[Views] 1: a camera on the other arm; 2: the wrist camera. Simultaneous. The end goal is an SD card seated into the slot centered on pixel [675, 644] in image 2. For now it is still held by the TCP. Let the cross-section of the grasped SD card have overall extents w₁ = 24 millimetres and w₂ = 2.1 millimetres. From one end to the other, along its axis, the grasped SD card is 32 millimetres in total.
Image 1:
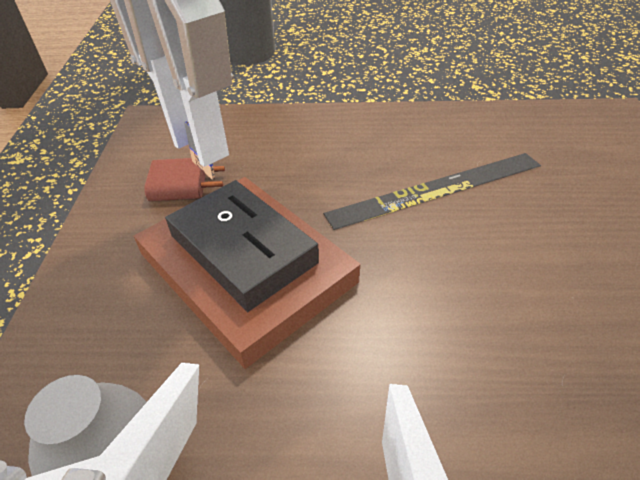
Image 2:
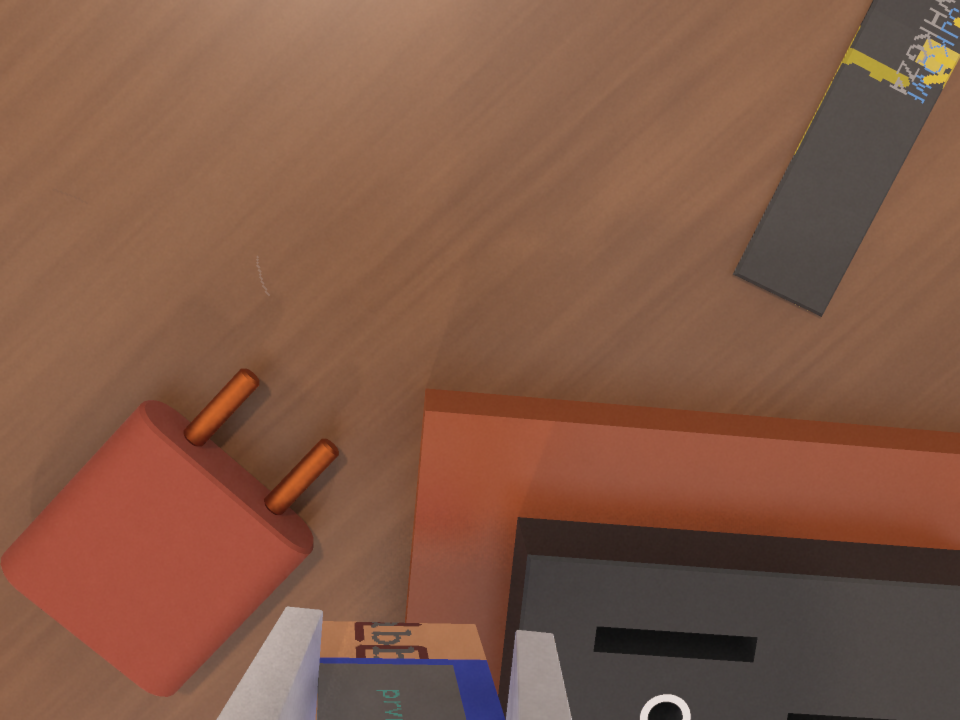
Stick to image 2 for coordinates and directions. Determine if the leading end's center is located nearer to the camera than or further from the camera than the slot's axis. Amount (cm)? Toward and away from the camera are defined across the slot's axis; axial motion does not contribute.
Nearer, 1.6 cm
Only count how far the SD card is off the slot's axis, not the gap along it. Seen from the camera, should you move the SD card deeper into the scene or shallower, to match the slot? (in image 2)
Deeper
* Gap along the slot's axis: 0.3 cm
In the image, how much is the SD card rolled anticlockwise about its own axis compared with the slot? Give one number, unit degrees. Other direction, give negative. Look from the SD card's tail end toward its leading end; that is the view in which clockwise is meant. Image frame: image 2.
0.0
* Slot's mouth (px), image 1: (242, 206)
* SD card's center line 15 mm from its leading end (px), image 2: (405, 679)
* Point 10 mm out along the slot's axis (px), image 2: (692, 676)
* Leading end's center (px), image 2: (397, 628)
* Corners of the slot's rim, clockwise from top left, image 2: (596, 626), (757, 637), (753, 662), (593, 651)
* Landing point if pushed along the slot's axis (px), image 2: (398, 618)
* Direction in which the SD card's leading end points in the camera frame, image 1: [-0.05, 0.63, 0.78]
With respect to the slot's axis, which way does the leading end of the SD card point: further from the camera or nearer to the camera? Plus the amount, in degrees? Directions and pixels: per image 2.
Nearer, 2.2°
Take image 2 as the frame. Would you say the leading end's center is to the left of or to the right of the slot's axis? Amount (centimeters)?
Left, 4.2 cm
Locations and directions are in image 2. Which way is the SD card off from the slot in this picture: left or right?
left
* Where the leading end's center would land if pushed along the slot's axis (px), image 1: (204, 173)
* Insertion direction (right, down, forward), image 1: [0.01, 0.69, 0.73]
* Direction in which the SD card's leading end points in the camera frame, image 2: [-0.14, -0.20, 0.97]
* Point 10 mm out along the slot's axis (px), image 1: (239, 194)
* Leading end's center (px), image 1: (203, 169)
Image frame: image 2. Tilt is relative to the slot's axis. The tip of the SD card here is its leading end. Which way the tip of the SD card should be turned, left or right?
It should be turned to the right.
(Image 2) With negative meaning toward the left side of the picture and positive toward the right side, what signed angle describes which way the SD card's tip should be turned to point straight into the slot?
+5.3°
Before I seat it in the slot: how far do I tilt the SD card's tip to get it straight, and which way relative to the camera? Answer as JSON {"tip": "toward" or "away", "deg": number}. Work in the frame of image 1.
{"tip": "toward", "deg": 5.3}
